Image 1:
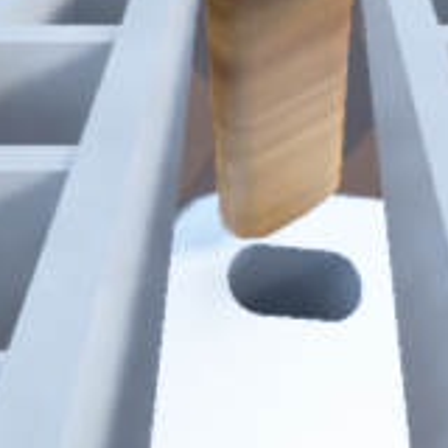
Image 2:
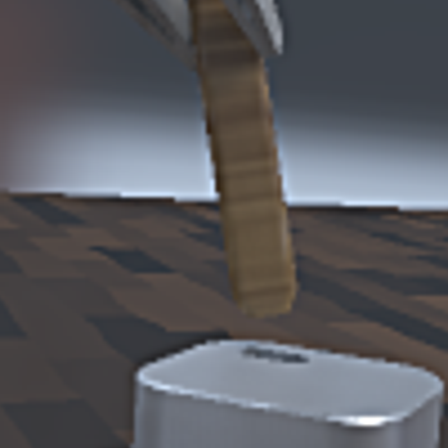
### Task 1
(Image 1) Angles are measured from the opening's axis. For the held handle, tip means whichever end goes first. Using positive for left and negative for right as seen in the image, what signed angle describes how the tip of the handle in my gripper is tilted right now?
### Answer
-14°

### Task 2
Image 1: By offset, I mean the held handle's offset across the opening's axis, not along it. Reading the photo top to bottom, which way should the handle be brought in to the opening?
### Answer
Toward the bottom

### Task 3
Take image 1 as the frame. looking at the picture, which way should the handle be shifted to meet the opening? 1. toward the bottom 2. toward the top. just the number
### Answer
1

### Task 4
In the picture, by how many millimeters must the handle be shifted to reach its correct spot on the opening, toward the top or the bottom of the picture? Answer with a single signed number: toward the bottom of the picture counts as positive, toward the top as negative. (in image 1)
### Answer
+4.0 mm

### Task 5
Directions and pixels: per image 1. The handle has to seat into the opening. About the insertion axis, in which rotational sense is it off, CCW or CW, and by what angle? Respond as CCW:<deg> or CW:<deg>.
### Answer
CCW:30

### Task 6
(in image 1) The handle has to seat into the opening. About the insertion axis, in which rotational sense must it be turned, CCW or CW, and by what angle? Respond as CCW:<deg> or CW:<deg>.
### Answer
CW:30

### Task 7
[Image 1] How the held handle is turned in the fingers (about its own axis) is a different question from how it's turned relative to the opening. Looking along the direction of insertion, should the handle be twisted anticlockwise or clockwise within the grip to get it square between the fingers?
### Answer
clockwise

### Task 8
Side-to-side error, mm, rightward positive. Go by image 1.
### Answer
-3.1 mm

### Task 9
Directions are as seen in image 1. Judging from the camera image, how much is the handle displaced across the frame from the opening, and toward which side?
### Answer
3.1 mm toward the left

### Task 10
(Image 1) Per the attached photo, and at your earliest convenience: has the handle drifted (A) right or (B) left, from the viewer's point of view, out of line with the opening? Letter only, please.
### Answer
B
